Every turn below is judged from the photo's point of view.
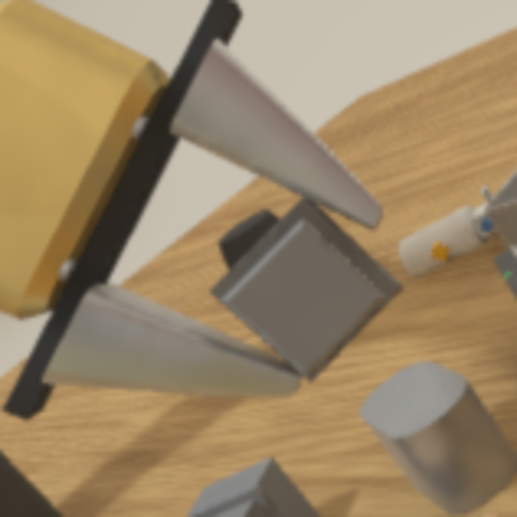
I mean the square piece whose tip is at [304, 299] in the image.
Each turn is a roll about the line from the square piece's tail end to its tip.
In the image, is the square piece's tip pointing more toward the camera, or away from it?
Toward

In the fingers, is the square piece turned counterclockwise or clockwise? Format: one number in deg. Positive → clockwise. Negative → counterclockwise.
+18
